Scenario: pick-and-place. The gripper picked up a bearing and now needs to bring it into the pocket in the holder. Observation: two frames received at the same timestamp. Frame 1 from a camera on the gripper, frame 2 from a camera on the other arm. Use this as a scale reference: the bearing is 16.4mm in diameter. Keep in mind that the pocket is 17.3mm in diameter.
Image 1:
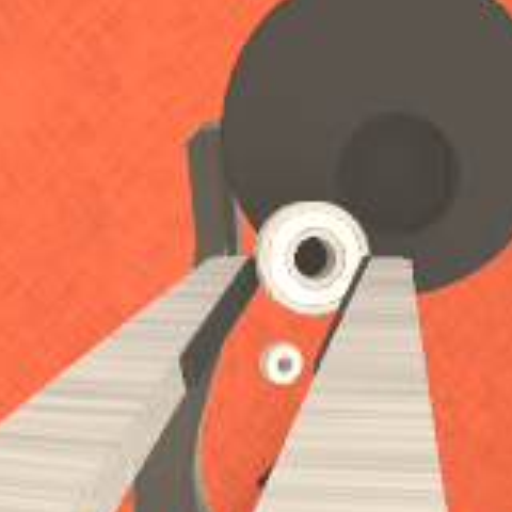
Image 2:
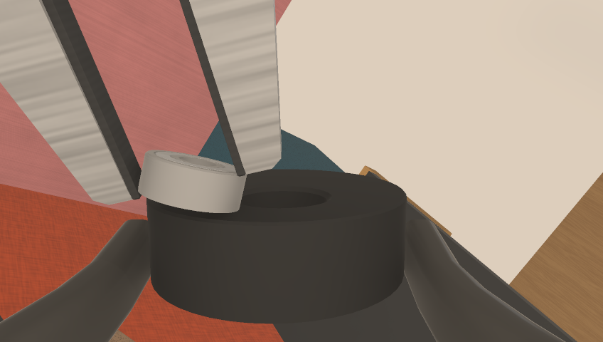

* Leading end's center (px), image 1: (307, 256)
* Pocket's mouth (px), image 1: (398, 175)
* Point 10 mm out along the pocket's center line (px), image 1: (401, 178)
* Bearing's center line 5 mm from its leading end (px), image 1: (313, 258)
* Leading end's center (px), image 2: (190, 198)
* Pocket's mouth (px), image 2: (281, 195)
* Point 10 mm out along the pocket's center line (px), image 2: (281, 143)
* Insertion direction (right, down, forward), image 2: [0.00, 0.99, 0.16]
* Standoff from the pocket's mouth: 2.1 mm
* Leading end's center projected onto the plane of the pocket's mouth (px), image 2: (190, 210)
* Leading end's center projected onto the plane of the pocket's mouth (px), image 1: (307, 254)
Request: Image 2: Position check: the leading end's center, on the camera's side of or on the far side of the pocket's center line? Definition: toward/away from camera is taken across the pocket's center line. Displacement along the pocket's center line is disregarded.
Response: Camera's side
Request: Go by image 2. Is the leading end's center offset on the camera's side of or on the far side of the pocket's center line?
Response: Camera's side
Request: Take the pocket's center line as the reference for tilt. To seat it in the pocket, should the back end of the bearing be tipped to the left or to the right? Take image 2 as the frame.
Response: left
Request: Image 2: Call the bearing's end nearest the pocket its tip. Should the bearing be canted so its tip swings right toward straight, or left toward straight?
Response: Right
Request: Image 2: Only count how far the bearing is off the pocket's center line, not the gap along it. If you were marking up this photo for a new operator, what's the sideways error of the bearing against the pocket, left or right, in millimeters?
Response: Left, 15.9 mm
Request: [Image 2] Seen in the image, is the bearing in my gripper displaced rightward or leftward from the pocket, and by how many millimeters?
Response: Leftward, 15.9 mm
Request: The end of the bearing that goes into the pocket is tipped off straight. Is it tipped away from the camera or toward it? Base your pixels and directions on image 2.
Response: toward
